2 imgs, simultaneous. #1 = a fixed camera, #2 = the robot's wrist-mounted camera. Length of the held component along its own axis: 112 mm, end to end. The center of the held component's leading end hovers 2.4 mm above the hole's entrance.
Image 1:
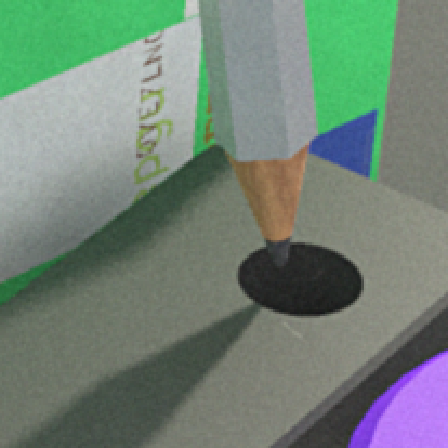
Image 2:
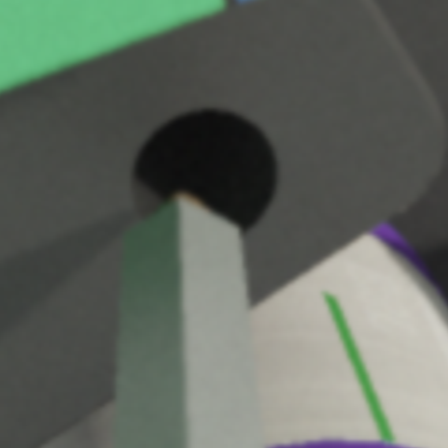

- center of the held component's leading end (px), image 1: (280, 264)
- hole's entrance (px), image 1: (300, 279)
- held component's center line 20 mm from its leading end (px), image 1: (258, 70)
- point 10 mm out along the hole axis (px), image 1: (309, 189)
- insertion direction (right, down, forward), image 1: [-0.07, 0.75, 0.65]
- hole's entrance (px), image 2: (205, 178)
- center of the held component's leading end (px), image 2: (180, 197)
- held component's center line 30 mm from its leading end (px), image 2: (186, 371)
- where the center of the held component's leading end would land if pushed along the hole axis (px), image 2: (175, 182)
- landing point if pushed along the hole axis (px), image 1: (278, 284)
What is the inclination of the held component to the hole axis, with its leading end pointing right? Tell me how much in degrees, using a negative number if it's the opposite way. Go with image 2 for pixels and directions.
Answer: 5
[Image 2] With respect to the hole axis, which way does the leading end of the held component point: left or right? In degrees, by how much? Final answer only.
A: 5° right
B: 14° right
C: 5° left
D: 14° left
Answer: A
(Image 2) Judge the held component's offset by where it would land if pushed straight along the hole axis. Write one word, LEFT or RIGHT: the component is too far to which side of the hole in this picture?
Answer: LEFT
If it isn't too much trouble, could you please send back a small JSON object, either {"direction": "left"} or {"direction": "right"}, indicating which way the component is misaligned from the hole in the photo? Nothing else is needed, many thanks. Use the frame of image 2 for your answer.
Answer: {"direction": "left"}
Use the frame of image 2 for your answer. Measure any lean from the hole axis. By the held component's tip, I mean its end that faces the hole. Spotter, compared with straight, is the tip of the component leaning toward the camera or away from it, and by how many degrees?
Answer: Away from the camera, 10°
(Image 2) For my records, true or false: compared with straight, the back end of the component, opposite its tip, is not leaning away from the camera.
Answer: True
